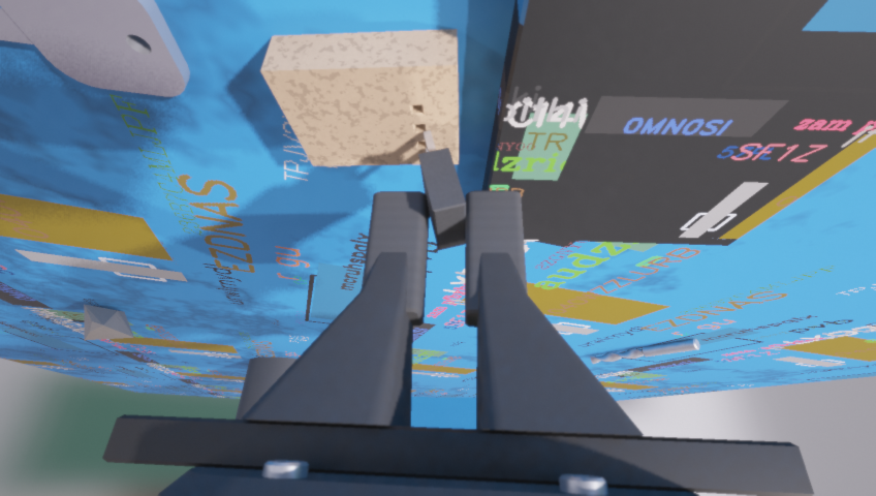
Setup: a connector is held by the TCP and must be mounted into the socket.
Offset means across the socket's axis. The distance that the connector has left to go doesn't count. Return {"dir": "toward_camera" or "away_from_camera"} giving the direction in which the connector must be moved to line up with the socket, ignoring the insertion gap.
{"dir": "toward_camera"}
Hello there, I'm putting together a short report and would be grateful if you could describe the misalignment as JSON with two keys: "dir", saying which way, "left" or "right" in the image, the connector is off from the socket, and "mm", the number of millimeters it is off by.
{"dir": "right", "mm": 2.3}
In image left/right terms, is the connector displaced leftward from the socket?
No
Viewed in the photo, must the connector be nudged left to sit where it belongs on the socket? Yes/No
Yes
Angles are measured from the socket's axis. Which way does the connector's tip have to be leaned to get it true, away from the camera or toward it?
Toward
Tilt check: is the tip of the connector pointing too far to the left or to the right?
left
